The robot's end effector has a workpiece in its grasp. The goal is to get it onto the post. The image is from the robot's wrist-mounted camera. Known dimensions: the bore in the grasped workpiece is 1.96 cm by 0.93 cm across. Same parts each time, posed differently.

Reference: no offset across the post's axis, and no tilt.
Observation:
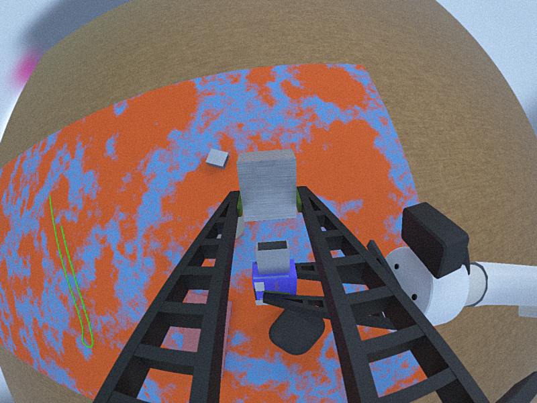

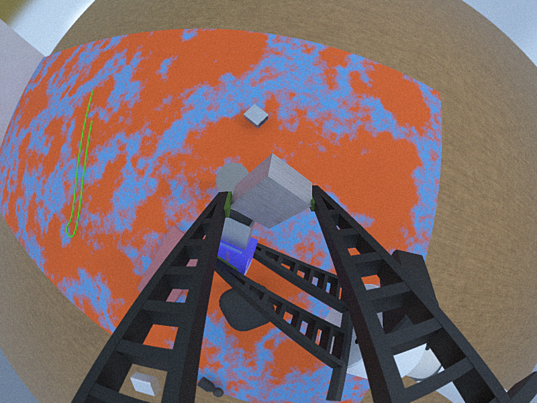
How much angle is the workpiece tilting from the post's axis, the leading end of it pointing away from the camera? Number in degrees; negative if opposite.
14
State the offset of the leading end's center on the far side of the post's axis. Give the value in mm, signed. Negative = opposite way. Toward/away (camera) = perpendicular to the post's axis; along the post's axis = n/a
1
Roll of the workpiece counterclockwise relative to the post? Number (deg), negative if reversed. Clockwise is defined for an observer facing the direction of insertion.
17
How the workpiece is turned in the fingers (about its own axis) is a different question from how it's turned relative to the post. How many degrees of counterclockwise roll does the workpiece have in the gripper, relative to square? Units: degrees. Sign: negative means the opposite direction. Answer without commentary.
-14

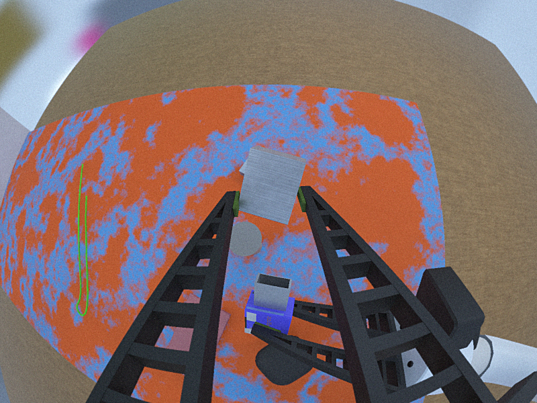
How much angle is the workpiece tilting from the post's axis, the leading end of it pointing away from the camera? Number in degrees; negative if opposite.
-5
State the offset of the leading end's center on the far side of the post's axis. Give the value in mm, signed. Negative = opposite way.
14
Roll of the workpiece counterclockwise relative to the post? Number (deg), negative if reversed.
0
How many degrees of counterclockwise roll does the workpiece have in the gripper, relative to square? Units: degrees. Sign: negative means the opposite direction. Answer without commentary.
-12

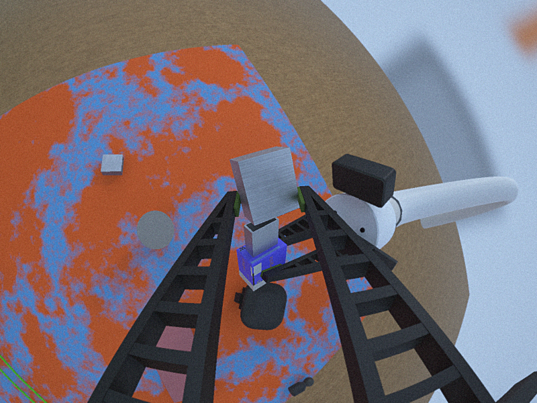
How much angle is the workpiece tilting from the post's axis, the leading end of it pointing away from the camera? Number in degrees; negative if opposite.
-14
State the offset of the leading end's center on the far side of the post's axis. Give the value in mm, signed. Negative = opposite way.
-6
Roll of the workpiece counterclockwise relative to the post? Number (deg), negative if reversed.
-12
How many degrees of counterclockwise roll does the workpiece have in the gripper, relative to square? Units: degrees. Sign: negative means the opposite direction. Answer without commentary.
24

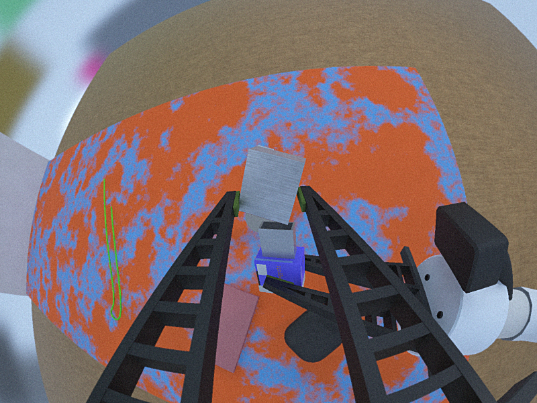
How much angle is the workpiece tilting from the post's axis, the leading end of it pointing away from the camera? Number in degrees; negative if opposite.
-3
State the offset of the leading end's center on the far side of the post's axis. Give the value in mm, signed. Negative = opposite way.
-3
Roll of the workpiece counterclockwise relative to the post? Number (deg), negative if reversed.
2
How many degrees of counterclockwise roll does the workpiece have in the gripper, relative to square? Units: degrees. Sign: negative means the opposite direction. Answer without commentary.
-14

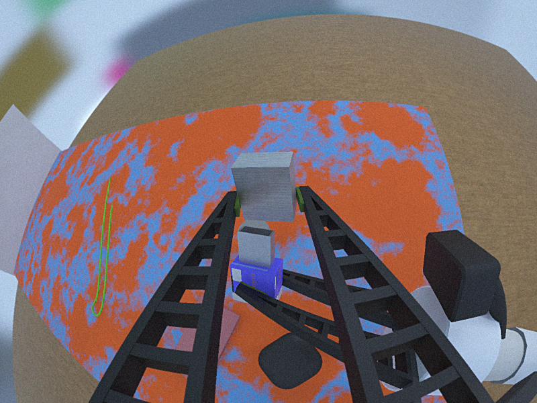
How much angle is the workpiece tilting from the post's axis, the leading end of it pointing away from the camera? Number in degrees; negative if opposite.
20
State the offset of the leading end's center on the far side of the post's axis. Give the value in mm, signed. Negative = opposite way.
-1
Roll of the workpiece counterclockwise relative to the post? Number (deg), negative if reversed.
5
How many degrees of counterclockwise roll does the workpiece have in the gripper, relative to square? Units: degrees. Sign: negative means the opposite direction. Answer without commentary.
-14

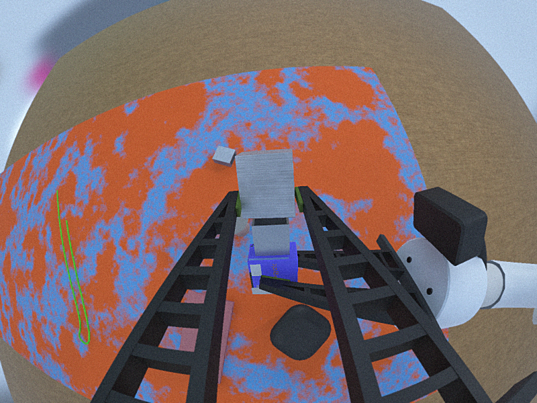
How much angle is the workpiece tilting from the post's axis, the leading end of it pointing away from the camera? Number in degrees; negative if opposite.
-7
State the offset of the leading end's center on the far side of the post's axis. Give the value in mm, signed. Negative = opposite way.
0
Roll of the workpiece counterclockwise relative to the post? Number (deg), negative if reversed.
-5
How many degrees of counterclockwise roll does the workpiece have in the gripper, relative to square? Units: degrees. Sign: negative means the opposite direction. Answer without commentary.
-8
